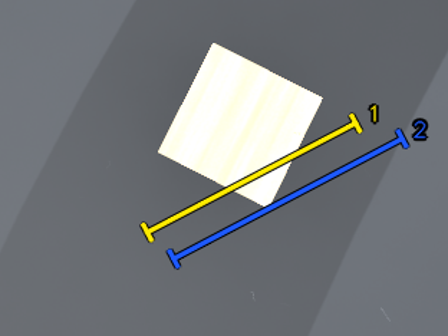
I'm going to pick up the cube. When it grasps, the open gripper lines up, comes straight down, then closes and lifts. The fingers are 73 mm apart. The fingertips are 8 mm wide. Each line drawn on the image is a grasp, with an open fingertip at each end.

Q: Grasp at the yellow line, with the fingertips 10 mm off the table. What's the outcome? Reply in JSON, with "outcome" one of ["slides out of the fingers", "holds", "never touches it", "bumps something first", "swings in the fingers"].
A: {"outcome": "slides out of the fingers"}
